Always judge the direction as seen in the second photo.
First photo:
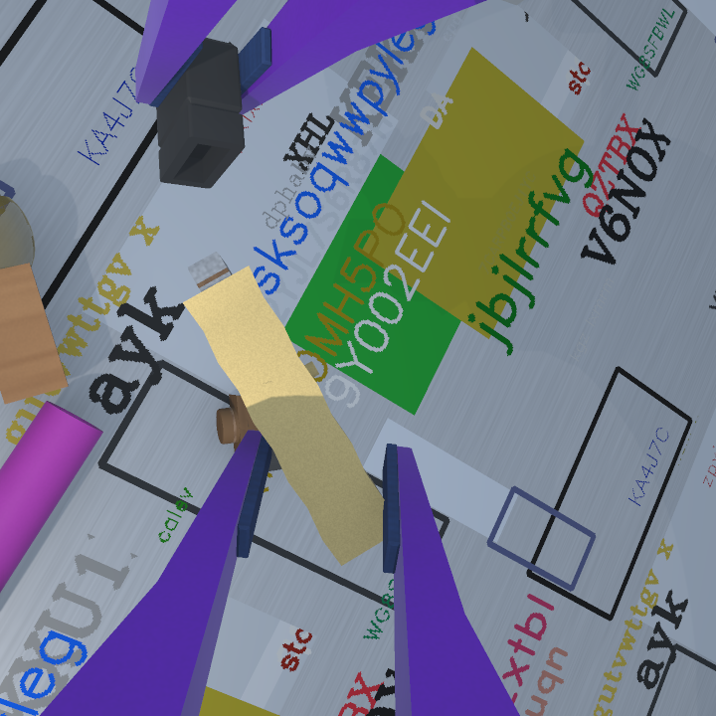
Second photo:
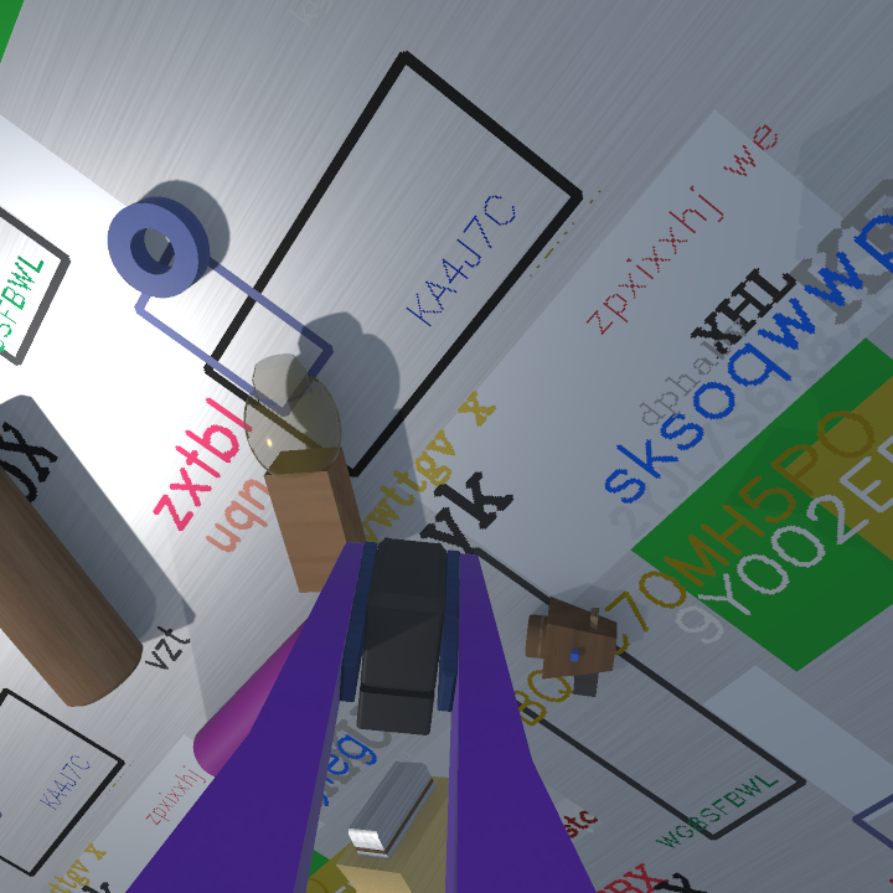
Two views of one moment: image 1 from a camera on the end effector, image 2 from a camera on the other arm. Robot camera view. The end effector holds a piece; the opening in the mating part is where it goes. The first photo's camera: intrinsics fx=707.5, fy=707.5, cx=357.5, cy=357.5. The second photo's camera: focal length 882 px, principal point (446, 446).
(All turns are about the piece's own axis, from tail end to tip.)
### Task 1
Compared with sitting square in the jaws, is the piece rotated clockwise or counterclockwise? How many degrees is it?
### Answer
5° counterclockwise
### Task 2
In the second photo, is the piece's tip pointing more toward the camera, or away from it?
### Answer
Toward
